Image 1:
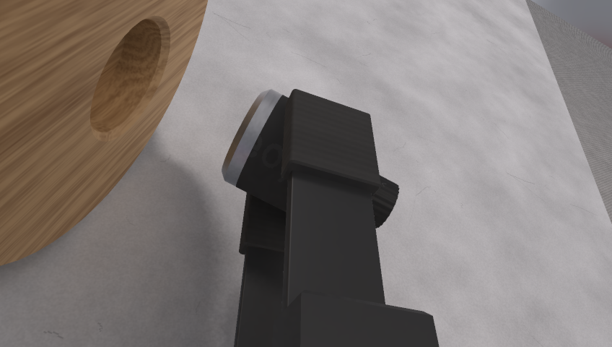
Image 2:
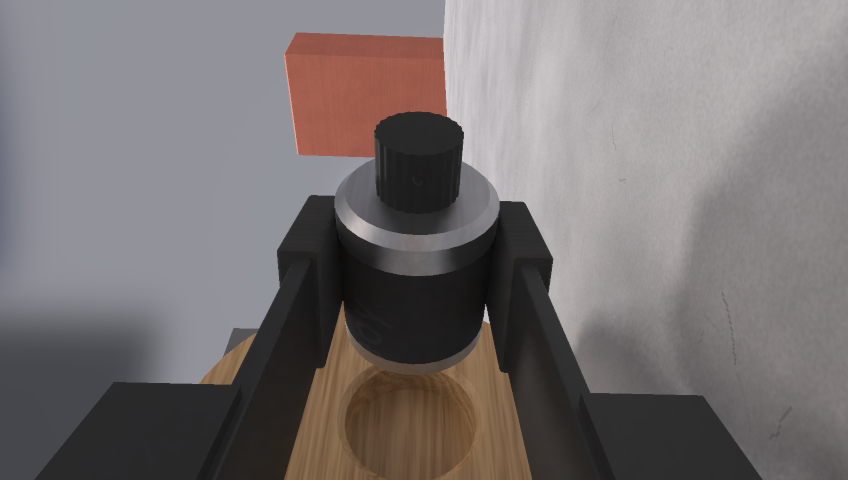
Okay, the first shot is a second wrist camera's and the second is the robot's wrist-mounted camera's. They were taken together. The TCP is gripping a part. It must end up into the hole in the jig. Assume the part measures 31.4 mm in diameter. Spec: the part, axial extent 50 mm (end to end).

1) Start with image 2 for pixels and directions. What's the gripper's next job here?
Move the part 2 mm nearer to the camera. Then guide it straight in.
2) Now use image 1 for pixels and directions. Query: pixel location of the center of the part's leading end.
(242, 132)
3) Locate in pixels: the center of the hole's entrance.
(134, 80)
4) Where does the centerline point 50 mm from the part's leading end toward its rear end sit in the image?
(384, 205)
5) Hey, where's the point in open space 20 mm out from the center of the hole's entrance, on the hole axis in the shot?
(196, 113)
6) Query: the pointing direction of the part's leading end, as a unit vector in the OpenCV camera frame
[-0.89, -0.46, -0.10]
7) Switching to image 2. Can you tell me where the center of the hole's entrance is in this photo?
(411, 414)
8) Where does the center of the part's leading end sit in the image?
(414, 324)
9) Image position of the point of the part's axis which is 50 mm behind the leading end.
(419, 133)
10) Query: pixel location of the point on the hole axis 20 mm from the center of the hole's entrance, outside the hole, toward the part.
(412, 369)
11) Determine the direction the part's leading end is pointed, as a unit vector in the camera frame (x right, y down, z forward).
[-0.04, 0.76, 0.64]
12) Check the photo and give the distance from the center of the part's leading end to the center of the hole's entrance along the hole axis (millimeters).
34 mm
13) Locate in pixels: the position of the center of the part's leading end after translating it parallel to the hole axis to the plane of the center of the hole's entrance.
(411, 408)
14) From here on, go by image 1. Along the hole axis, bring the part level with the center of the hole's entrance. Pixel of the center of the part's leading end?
(138, 78)
